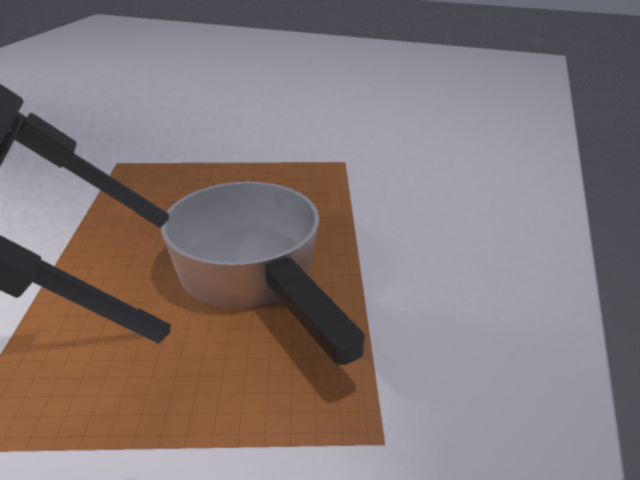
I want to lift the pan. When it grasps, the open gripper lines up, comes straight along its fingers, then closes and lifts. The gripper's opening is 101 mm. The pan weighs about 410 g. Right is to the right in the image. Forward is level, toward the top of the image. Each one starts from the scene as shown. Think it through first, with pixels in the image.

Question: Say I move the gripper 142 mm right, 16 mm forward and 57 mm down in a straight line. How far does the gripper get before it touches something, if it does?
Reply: Path of the gripper's tip: (165, 270) to (404, 327)
Height above the table: 95 mm to 38 mm
Nothing is in the way.
Answer: All the way

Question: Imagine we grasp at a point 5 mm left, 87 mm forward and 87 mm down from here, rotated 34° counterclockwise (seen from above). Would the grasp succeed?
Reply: Open fingertips: (162, 266) and (242, 323)
Their height above the table: 8 mm
Way in: clear.
The fingers overlap it by 10 mm from their tips.
They only catch its edge, so the first finger pushes it aside.
Answer: No.
